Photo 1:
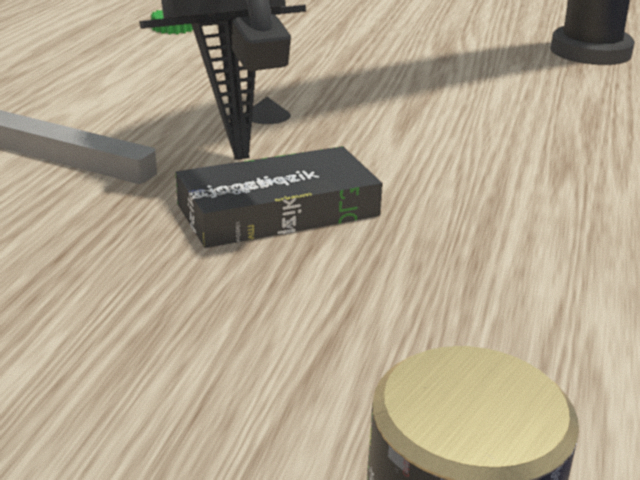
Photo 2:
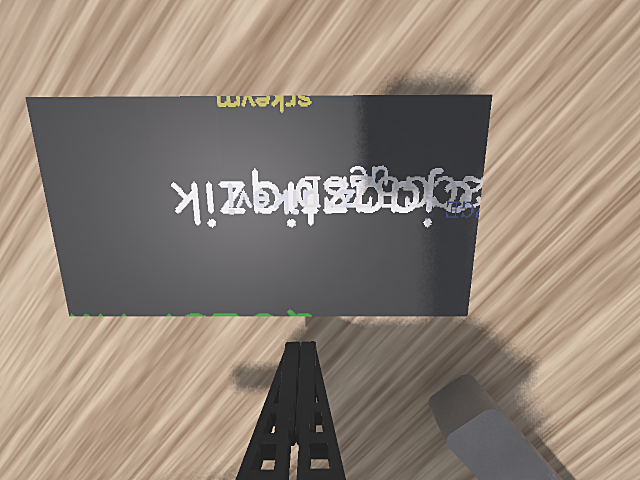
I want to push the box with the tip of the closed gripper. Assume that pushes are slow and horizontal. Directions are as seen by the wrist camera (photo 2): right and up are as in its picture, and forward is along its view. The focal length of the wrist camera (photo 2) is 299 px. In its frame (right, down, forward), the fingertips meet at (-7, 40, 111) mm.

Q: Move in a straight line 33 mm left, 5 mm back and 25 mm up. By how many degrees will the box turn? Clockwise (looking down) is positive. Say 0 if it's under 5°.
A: 11

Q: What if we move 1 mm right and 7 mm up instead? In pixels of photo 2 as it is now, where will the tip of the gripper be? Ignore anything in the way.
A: (303, 328)
